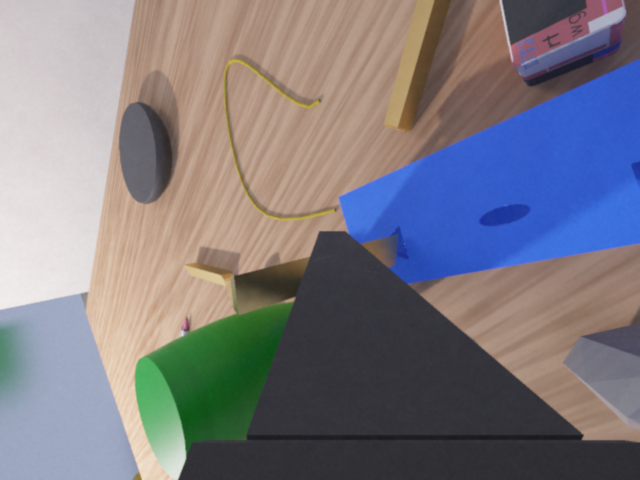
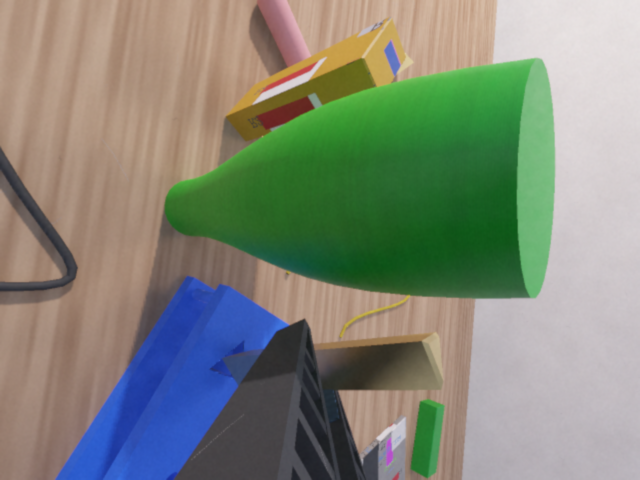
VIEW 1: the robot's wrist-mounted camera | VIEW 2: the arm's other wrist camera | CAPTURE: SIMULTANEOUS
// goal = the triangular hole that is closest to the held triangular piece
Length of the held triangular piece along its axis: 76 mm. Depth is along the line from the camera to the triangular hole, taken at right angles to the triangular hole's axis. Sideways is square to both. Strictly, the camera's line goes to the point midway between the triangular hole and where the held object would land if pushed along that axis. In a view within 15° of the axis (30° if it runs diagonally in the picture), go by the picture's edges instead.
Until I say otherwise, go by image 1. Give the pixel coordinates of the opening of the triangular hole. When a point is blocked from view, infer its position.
(395, 245)
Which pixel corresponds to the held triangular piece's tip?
(391, 246)
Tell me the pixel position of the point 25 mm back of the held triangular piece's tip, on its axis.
(347, 258)
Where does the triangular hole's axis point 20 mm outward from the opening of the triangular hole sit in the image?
(372, 251)
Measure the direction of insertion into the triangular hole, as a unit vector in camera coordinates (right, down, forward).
[0.66, -0.12, 0.74]
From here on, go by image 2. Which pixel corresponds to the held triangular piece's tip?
(237, 366)
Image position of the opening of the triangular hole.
(232, 363)
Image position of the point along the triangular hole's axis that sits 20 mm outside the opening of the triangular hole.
(263, 380)
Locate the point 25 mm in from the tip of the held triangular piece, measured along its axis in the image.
(287, 362)
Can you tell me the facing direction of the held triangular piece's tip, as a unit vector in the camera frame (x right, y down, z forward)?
[-0.83, 0.24, 0.50]
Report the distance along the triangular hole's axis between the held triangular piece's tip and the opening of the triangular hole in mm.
3.3 mm
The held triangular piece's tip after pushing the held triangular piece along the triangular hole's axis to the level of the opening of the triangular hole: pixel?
(232, 363)
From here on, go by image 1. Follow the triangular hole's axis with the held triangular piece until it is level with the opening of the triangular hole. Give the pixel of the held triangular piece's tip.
(395, 245)
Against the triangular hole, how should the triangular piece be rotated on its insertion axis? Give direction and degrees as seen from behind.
Anticlockwise 31.1°
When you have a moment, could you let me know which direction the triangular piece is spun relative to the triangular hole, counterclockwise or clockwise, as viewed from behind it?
Clockwise
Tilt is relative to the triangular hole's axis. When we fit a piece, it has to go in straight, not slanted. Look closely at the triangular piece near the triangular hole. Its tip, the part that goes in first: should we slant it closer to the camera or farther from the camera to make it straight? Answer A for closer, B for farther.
B
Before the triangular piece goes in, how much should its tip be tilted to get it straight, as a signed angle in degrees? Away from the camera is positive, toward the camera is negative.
+19.8°
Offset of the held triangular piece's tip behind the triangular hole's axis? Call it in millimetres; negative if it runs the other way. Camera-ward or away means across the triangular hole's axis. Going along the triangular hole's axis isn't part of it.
0.1
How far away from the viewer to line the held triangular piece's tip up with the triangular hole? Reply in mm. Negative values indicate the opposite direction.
-0.1
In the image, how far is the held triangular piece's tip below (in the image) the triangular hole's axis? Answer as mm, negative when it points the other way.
-0.1
